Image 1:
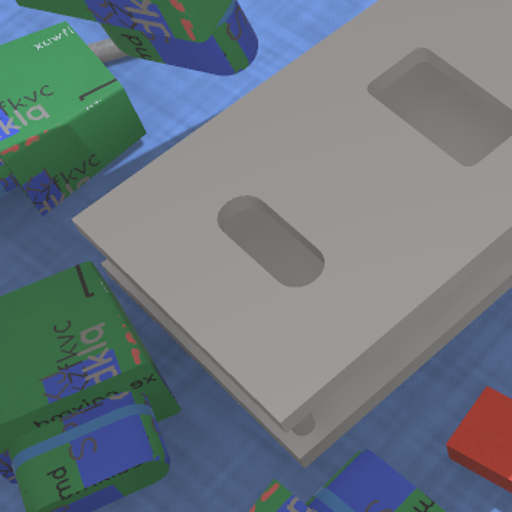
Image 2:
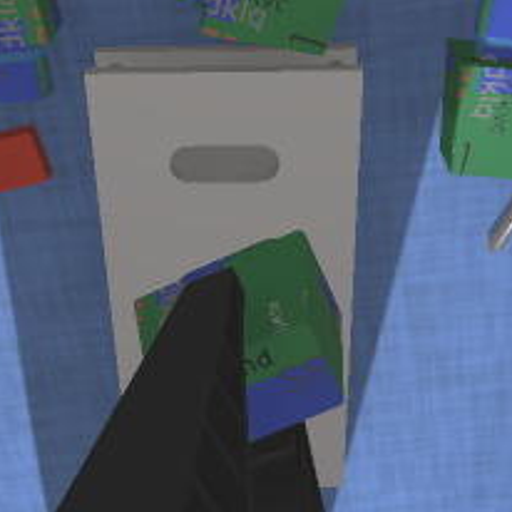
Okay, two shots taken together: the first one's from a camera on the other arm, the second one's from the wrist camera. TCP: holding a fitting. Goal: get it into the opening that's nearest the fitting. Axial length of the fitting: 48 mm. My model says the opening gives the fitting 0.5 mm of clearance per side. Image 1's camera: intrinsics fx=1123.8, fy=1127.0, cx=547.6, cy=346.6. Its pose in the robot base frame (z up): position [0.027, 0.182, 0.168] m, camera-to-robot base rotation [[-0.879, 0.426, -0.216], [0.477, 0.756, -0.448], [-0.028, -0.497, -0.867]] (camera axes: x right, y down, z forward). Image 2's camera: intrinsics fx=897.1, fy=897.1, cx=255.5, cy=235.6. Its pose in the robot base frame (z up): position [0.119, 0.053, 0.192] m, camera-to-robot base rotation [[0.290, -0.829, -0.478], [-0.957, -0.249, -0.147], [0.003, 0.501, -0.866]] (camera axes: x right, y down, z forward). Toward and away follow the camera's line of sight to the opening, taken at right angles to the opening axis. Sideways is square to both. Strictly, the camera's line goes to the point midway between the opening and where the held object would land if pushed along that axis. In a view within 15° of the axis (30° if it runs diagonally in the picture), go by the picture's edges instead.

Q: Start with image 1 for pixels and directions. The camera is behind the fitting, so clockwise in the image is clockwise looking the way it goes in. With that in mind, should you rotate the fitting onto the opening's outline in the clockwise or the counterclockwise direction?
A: Rotate it in the clockwise direction.
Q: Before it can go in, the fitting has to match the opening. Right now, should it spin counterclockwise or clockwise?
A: clockwise
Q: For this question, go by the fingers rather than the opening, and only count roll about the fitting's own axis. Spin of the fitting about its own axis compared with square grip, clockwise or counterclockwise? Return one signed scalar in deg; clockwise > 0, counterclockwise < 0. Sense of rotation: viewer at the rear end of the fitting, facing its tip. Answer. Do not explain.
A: 0
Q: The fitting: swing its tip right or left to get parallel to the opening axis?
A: Left
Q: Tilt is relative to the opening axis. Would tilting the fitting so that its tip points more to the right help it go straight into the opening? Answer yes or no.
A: no
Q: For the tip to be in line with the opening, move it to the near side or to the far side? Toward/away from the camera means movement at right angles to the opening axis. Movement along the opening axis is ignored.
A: Near side
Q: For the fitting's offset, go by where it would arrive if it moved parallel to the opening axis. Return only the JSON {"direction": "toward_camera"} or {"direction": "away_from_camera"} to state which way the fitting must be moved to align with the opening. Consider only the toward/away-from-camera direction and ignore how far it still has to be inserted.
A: {"direction": "toward_camera"}
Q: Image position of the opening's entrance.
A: (270, 240)
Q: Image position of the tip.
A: (188, 45)
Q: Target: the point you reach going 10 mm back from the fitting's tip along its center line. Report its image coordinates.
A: (161, 3)
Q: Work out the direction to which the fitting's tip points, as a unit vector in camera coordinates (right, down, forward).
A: [0.16, 0.45, 0.88]
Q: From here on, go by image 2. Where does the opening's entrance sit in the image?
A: (224, 164)
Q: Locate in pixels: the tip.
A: (234, 274)
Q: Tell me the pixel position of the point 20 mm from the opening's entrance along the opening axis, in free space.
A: (222, 198)
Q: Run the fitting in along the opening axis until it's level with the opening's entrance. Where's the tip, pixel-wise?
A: (238, 168)
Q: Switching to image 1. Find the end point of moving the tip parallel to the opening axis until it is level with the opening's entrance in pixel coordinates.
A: (264, 226)
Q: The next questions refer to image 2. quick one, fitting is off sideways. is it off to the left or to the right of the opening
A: to the right
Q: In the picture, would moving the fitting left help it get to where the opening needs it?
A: Yes
